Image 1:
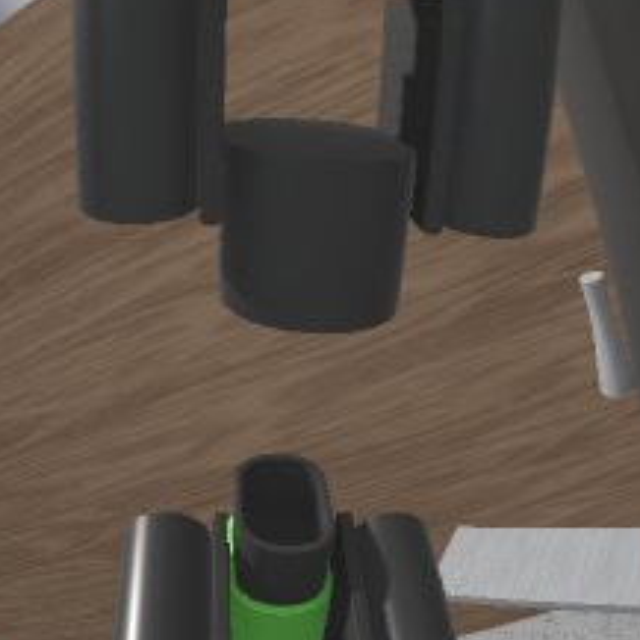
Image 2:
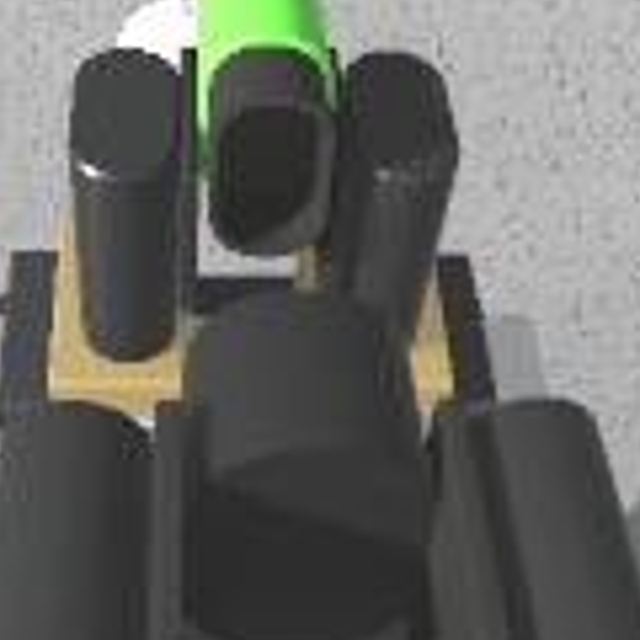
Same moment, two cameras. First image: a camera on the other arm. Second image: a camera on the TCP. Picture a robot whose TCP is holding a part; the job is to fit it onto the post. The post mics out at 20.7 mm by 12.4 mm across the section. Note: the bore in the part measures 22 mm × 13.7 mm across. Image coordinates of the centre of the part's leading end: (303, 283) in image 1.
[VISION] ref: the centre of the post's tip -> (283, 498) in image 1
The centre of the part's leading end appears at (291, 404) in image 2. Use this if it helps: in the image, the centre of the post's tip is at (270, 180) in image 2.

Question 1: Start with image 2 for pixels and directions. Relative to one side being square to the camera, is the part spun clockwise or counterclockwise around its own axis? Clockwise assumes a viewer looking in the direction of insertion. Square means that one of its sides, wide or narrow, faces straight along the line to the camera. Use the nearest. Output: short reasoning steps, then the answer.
Across its leading end, its midline runs from (181, 404) to (399, 403)
Square to the camera, that would run from (182, 414) to (400, 393)
So it's rolled about 8° clockwise
=> Clockwise
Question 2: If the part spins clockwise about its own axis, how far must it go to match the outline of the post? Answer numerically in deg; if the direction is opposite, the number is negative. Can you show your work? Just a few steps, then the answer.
Across its leading end, its midline runs from (181, 404) to (399, 403)
Matched to the post, that would run from (181, 404) to (399, 403)
So it's rolled about 0°
=> 0
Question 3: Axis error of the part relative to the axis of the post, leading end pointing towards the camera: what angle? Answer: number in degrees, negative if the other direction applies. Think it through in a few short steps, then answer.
If it were straight, the part would be seen about 48° from end-on
It's seen about 48° from end-on
Its tail end leans 48 - 48 = 0°
=> 0
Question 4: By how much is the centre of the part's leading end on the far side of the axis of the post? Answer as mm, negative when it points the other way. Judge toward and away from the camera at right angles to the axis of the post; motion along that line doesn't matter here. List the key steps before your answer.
Image 2: leading end at (291, 404), post at (270, 180)
Image 1: leading end at (303, 283), post at (283, 498)
Let g be the gap along the axis, d the offset away from image 2's camera, and s the offset to the right in image 2
s ≈ -0.1 mm
In image 2 it looks 18.7 mm out along the axis: 0.61 g + 0.79 d = 18.7
In image 1 it looks 23.1 mm out along the axis: 0.79 g - 0.59 d + 0.17 s = 23.1
Solving: g = 29.8 mm, d = 0.7 mm
=> 0.7
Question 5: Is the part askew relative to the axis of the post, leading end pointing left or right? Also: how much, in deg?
0°
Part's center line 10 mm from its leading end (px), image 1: (309, 193)
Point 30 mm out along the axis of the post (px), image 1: (302, 279)
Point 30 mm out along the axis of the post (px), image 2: (291, 401)
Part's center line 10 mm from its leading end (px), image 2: (299, 498)
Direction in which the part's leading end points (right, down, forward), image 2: [0.01, -0.60, 0.80]
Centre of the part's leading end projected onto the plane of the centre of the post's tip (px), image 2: (270, 184)
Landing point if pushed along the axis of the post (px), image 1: (283, 501)
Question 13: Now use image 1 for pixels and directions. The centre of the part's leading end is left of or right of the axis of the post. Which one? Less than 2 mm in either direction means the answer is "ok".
ok
